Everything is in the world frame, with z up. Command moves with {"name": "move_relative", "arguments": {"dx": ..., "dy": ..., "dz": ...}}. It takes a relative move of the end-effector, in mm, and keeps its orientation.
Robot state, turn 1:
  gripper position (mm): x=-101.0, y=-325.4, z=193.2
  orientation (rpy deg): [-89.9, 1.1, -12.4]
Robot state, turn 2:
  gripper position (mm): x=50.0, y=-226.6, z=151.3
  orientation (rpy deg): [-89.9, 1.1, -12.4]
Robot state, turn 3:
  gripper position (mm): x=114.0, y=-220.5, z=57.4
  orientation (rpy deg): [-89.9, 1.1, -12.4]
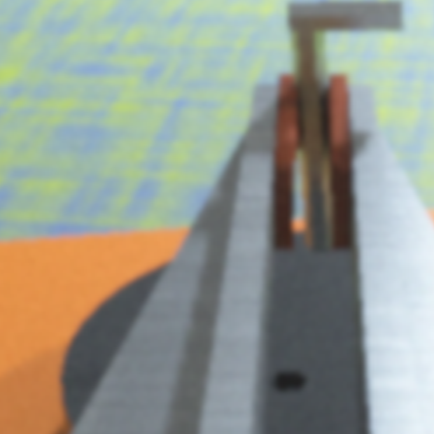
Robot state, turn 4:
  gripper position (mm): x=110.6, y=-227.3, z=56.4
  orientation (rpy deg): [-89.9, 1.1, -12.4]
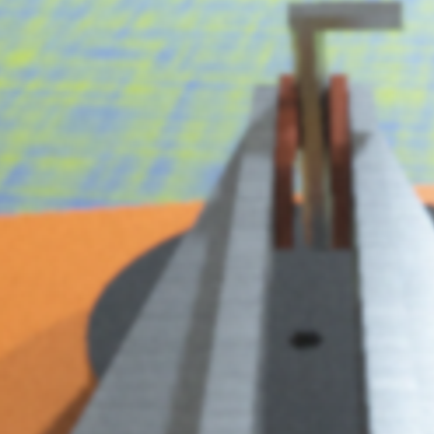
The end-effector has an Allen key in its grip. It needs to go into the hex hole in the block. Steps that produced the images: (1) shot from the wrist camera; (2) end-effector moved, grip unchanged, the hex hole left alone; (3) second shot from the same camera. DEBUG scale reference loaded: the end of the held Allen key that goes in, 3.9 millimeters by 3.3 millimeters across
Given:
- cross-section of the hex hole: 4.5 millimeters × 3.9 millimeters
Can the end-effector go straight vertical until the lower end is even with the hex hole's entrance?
{"name": "move_relative", "arguments": {"dx": 0.0, "dy": 0.0, "dz": -11.4}}
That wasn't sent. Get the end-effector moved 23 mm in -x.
{"name": "move_relative", "arguments": {"dx": -23.0, "dy": 0.0, "dz": 0.0}}
